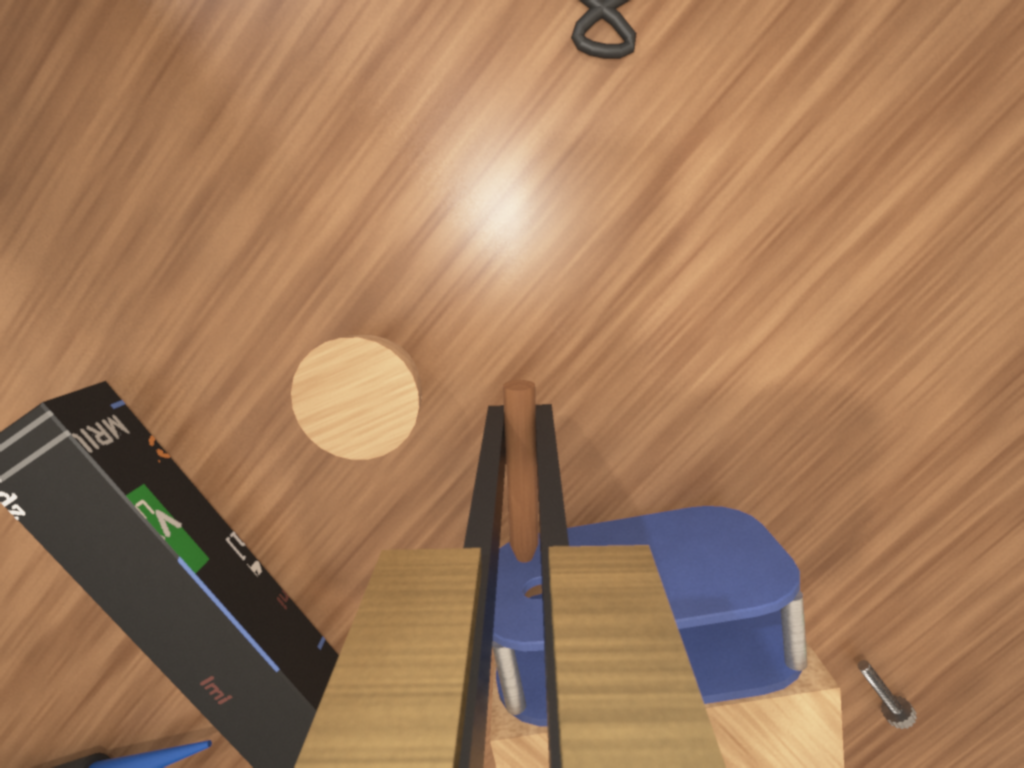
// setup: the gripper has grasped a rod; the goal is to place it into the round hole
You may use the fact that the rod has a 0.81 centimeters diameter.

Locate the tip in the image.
[524, 557]
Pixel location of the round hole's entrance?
[539, 587]
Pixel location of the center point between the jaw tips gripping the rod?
[520, 426]
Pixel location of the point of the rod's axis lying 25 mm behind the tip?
[522, 477]
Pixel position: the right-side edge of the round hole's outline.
[556, 583]
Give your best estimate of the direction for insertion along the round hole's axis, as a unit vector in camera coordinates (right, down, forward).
[0.18, 0.95, 0.24]
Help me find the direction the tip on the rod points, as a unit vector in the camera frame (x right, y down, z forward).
[0.03, 0.95, 0.33]
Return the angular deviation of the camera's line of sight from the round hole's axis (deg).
56 degrees
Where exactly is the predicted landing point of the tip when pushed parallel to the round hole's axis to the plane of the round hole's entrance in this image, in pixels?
[526, 566]
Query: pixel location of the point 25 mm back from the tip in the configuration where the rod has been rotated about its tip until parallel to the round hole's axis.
[507, 475]
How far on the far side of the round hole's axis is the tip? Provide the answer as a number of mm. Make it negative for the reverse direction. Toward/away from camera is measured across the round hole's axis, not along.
10.9
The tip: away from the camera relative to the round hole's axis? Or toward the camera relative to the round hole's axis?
away
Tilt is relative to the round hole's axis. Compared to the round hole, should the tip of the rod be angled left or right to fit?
Right.
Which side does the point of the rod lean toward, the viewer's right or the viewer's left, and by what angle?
The viewer's left, 8°
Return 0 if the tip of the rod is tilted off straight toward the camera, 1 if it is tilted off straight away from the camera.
1
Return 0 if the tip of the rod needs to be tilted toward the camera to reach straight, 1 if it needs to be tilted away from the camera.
0
